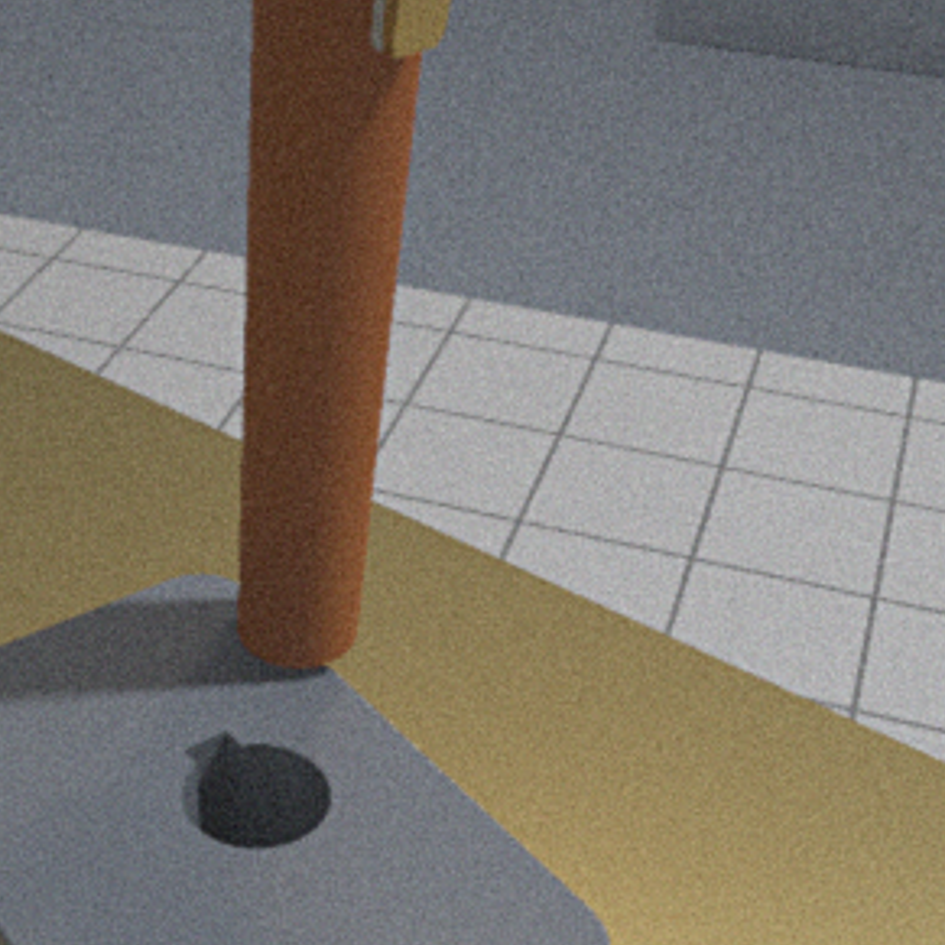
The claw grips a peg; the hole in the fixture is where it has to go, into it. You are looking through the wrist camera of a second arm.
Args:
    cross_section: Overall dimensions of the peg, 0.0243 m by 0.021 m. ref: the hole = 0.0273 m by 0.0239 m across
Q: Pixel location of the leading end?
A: (297, 627)
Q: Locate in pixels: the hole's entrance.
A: (256, 794)
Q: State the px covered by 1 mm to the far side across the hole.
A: 4.4
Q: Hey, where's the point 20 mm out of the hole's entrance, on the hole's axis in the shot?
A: (257, 696)
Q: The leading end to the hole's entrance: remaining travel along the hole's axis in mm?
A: 3.3 mm
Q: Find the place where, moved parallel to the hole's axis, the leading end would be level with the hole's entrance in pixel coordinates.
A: (296, 643)
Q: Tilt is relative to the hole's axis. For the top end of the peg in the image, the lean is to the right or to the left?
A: right
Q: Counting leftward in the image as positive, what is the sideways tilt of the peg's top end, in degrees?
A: -2°
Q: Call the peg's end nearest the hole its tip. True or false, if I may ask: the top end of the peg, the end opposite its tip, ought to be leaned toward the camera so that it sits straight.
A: False
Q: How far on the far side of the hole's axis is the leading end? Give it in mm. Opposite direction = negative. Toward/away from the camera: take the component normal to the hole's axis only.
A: 38.3
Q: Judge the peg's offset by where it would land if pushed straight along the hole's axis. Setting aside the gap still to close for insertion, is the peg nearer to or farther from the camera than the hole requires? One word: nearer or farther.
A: farther
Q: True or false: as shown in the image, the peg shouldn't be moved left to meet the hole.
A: False
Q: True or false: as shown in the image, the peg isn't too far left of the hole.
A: True
